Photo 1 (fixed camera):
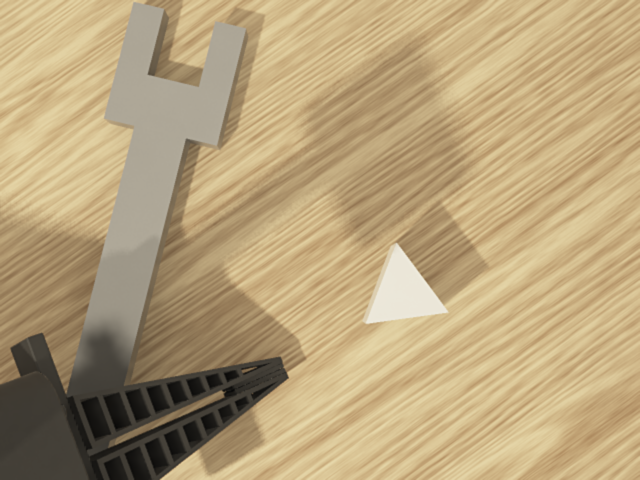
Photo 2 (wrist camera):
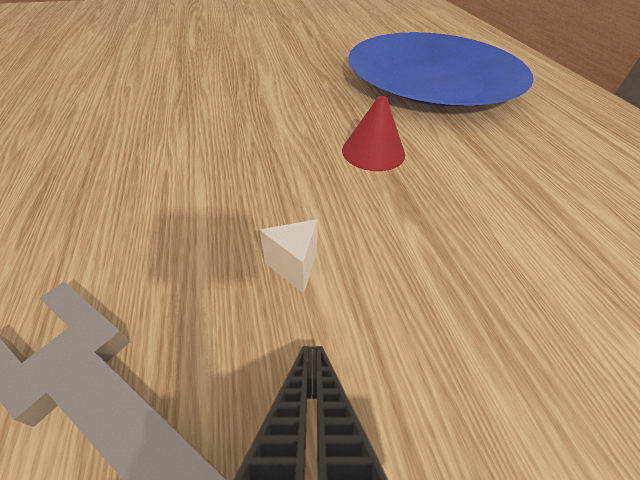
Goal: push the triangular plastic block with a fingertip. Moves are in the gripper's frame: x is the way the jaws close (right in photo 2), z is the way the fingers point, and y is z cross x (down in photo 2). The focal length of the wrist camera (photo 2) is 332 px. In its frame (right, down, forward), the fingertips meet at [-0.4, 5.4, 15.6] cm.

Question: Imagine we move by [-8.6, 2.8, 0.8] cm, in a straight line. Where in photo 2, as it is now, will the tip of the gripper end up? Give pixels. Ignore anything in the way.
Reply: [141, 396]

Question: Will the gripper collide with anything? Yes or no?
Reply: Yes

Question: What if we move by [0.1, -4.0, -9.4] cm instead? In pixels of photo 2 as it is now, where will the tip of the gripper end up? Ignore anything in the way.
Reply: [318, 442]

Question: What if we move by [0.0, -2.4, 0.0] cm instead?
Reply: [312, 307]
